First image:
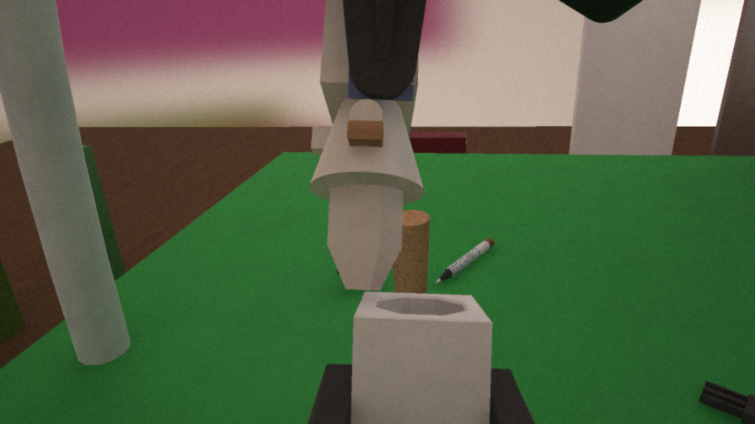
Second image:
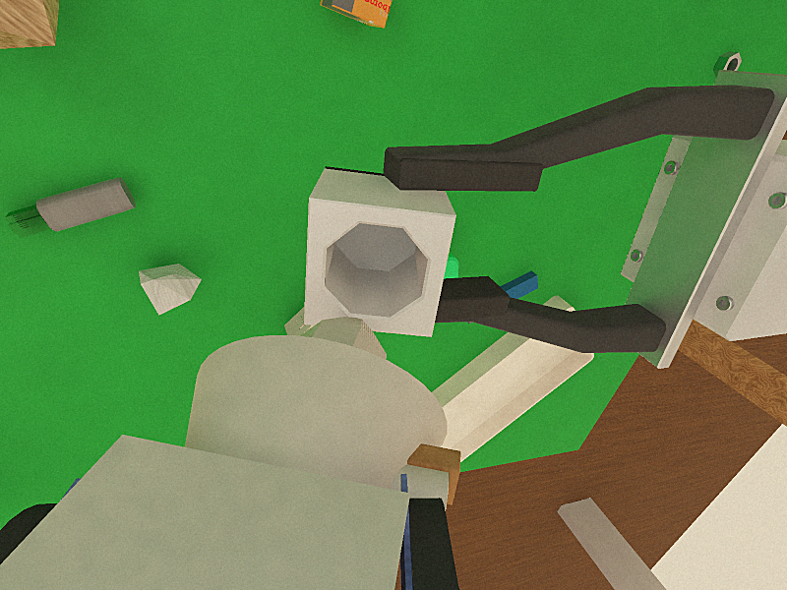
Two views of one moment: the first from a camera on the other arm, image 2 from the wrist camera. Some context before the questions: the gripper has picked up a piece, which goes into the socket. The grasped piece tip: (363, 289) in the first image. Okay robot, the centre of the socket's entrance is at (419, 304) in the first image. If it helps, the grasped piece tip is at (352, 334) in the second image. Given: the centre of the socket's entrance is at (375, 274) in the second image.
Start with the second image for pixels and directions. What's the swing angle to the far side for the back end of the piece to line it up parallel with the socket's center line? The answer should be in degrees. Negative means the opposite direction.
0

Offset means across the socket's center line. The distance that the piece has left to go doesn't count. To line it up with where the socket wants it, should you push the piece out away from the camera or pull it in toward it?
Pull in

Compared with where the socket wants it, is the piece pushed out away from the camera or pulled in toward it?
Pushed out

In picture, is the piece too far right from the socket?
No

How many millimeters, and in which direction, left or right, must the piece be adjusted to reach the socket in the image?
3.9 mm, right

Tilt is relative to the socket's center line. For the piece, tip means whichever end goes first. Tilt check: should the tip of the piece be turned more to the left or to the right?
left

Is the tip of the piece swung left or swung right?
It's swung right.
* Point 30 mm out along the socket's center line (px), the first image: (423, 183)
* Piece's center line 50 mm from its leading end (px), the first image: (370, 105)
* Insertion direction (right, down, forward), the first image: [-0.03, 1.00, 0.01]
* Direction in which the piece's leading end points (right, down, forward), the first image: [-0.04, 0.99, -0.16]
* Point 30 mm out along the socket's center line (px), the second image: (372, 355)
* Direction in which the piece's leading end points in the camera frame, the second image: [0.16, -0.44, 0.88]
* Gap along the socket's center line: 2.4 mm
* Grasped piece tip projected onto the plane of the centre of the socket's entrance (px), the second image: (353, 328)
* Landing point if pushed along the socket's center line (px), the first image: (362, 299)
